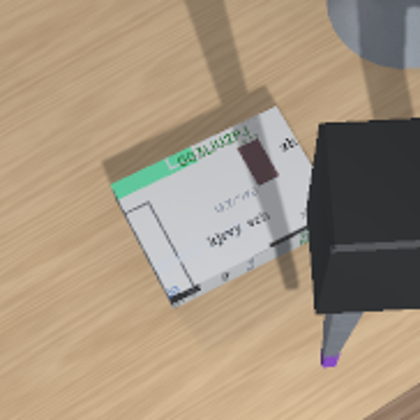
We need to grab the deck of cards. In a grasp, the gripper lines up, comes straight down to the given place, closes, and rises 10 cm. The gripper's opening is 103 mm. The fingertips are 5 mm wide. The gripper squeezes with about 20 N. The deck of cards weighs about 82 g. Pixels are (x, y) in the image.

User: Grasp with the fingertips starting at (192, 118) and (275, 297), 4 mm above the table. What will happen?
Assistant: It's held firmly, and lifts cleanly.
